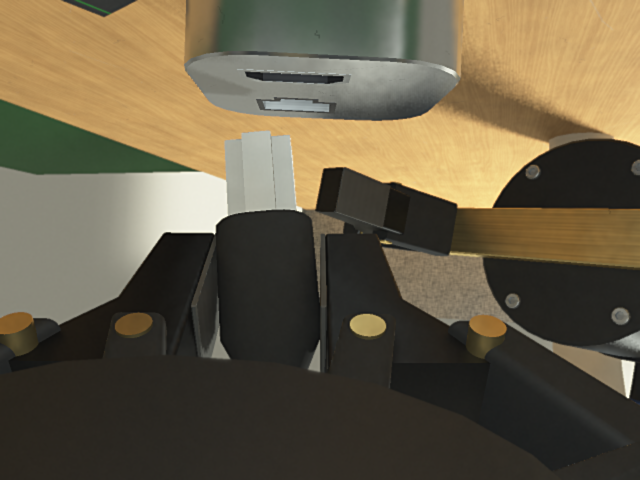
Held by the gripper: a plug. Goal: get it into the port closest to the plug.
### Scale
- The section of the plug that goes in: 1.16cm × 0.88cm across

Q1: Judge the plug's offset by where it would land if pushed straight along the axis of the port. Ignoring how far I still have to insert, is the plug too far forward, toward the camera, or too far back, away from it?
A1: It's too far forward.

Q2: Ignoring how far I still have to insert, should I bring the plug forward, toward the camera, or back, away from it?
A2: I should bring it back.

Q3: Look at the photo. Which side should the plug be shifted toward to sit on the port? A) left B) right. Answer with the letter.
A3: B

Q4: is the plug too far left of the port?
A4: yes

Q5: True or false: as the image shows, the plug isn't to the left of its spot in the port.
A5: False

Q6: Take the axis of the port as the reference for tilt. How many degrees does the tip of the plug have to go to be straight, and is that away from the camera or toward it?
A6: 18.8°, toward the camera

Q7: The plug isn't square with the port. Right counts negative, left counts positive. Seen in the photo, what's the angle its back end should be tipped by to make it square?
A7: 6.0°

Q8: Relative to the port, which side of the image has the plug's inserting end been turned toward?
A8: Left
